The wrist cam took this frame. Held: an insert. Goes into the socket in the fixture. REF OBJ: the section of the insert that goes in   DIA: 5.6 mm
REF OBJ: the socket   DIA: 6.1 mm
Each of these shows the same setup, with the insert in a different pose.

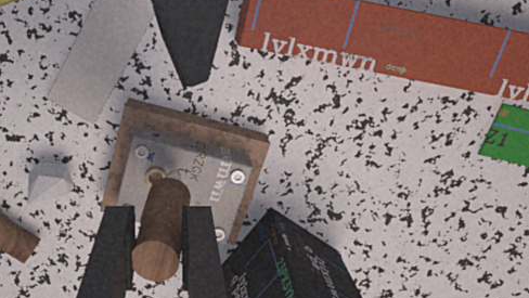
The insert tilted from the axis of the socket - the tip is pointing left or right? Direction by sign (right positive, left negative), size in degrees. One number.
3
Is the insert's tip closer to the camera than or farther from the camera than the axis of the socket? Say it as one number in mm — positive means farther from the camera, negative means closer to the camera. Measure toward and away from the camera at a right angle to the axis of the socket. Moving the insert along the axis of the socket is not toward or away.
-4.7
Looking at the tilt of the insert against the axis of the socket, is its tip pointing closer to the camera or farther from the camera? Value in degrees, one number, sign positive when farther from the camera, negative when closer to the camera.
-3
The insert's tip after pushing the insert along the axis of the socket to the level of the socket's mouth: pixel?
(174, 171)

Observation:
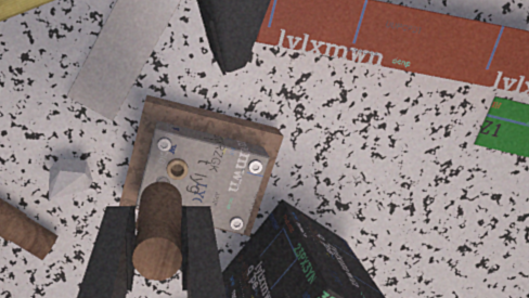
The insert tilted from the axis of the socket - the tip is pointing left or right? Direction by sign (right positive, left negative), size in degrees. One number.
0
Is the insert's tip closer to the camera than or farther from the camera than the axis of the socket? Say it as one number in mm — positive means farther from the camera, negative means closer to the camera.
0.5
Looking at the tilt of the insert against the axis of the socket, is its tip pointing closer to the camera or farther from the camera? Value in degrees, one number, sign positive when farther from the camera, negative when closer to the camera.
0
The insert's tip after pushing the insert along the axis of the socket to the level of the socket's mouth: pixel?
(163, 171)

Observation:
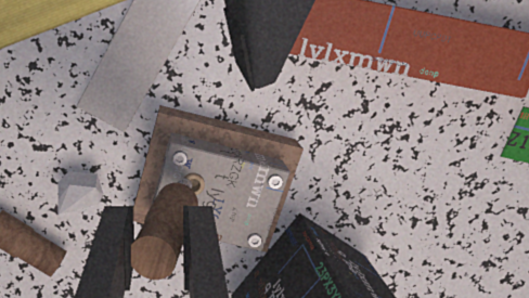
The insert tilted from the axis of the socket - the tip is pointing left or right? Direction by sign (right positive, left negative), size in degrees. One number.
11
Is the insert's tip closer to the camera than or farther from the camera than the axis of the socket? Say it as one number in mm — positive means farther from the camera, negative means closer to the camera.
-2.1
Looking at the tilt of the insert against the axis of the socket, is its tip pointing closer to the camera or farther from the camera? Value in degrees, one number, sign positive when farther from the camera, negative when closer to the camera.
2
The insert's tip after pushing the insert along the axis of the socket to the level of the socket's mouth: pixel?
(185, 181)

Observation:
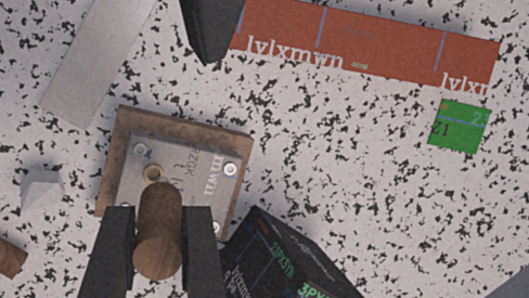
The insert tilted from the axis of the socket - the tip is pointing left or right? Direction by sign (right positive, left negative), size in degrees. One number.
7
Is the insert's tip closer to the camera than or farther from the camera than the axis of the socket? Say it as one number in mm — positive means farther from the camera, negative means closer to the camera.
-0.5
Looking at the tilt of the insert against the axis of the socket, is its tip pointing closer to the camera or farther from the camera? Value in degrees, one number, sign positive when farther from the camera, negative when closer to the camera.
-3
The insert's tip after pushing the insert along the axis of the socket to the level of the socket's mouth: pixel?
(160, 172)

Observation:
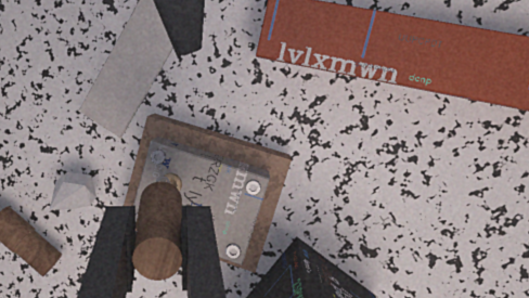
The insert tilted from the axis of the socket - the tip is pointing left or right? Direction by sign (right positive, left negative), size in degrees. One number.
-12
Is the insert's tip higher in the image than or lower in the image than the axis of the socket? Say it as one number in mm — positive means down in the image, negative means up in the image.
-2.5
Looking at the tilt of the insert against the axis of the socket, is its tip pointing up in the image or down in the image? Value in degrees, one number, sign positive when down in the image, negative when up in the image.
-10
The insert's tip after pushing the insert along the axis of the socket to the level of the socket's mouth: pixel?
(164, 179)

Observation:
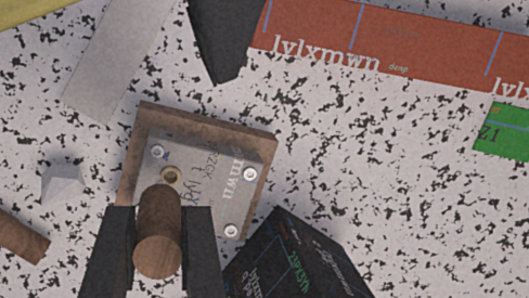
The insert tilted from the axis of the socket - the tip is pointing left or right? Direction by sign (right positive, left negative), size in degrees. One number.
-1
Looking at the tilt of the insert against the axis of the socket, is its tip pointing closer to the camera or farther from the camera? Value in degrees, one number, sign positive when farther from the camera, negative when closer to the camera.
3
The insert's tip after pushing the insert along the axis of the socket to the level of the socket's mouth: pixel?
(161, 177)

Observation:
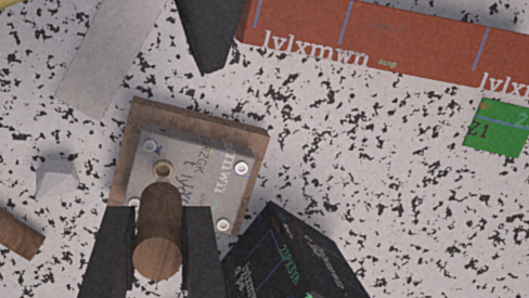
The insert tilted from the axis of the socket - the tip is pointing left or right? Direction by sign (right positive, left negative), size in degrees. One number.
0
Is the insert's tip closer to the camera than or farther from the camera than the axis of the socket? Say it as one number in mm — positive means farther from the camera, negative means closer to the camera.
0.0
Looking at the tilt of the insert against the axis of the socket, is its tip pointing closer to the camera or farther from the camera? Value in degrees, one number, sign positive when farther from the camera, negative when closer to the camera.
0
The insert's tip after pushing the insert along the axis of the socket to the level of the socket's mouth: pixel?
(163, 171)

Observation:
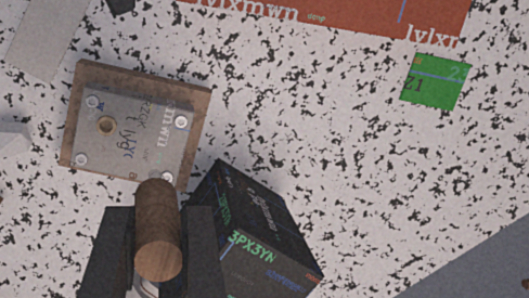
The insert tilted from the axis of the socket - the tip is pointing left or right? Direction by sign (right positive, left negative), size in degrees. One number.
-4
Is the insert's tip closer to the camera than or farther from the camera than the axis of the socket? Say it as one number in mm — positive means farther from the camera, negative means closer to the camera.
6.9
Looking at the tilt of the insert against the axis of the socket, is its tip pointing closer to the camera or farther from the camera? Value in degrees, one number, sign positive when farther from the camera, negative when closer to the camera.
-2
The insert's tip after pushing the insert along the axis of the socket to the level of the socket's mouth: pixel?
(156, 152)
